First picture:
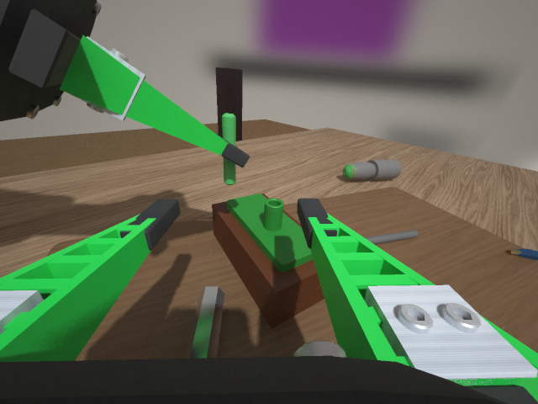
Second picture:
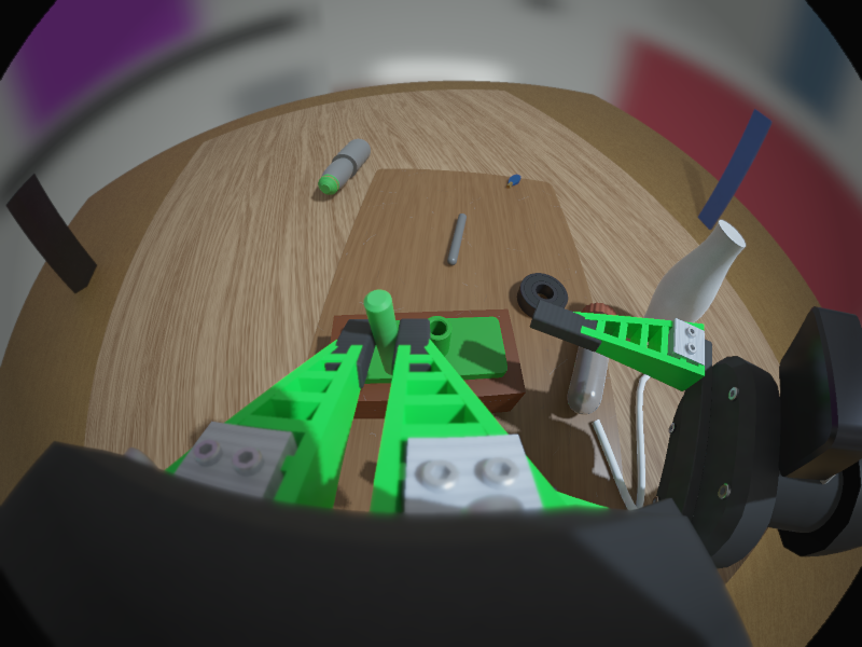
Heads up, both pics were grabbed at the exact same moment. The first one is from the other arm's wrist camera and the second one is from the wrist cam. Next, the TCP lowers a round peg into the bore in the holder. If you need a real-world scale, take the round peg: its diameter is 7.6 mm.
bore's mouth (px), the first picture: (274, 202)
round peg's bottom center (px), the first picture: (229, 183)
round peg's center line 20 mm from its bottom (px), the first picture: (229, 152)
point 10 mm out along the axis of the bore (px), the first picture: (275, 188)
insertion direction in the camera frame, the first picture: [-0.07, 0.87, 0.48]
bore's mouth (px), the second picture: (437, 327)
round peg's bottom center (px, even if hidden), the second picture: (393, 367)
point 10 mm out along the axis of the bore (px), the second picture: (438, 314)
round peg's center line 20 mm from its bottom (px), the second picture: (387, 340)
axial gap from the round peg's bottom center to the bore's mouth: 10 mm
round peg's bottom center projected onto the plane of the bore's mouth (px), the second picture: (396, 377)
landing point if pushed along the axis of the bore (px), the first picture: (230, 197)

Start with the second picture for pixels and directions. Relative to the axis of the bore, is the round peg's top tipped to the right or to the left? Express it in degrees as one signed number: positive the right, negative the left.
-1

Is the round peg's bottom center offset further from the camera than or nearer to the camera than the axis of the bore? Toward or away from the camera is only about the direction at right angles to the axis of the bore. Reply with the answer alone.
nearer

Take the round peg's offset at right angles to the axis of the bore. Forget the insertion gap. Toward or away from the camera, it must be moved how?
Away from the camera
